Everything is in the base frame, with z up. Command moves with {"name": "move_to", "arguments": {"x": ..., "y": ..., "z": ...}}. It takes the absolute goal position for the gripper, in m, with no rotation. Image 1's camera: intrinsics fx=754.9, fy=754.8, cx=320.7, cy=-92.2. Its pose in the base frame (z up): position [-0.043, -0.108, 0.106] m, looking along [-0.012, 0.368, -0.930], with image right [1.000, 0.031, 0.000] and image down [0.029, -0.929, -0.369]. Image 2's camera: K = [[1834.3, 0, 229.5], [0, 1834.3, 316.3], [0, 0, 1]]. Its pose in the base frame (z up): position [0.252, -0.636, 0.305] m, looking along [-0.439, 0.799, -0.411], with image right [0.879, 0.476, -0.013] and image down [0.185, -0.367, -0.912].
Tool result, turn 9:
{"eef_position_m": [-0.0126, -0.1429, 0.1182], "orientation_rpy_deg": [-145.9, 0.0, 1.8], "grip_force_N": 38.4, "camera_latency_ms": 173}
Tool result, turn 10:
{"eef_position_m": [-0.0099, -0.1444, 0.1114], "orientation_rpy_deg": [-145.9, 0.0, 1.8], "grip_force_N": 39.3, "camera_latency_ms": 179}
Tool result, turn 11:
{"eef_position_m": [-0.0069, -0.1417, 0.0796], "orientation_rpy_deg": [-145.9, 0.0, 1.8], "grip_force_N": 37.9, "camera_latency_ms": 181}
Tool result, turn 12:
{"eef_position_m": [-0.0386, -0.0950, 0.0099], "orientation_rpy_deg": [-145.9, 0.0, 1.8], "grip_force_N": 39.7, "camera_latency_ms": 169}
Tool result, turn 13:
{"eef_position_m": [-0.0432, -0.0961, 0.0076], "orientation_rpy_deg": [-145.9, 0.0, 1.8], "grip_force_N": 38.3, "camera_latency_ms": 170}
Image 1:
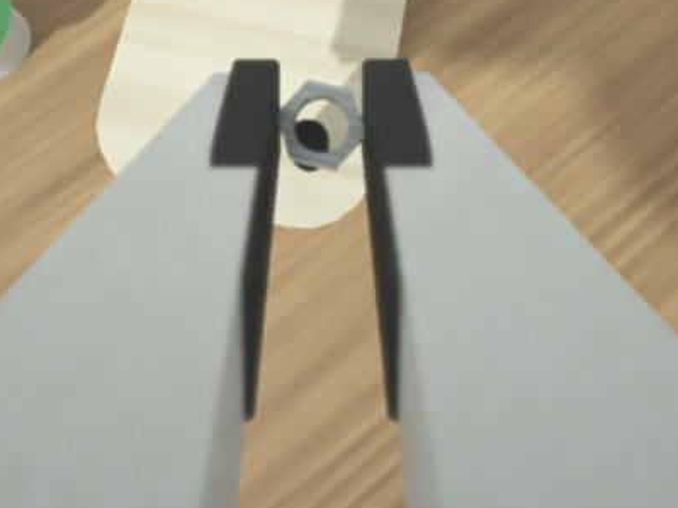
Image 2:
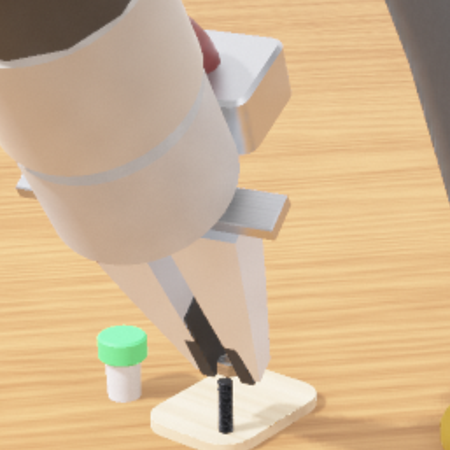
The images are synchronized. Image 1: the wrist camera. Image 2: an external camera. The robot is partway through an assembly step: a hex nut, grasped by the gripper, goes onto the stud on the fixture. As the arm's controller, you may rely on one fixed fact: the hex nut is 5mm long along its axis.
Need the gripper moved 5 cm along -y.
{"name": "move_to", "arguments": {"x": -0.0432, "y": -0.1461, "z": 0.0076}}
